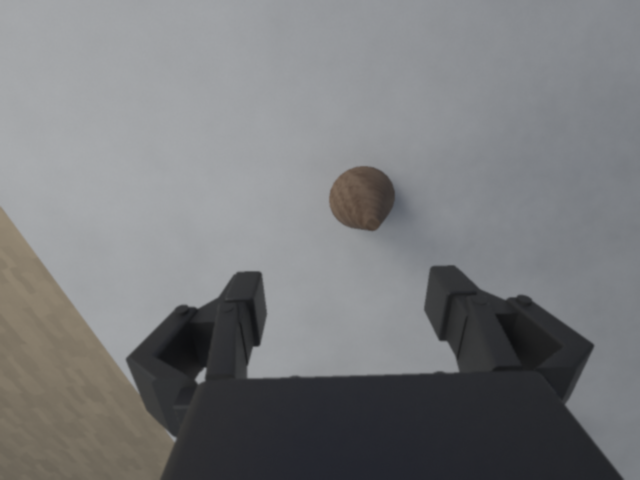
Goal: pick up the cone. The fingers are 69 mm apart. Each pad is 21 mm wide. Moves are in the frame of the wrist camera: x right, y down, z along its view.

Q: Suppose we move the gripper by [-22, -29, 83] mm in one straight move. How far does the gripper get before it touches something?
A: About 55 mm

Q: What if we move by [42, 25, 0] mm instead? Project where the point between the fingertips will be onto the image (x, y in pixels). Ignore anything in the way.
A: [444, 349]

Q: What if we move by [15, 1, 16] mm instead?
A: [373, 288]

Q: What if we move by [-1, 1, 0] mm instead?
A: [344, 293]

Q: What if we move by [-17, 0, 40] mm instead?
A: [308, 279]
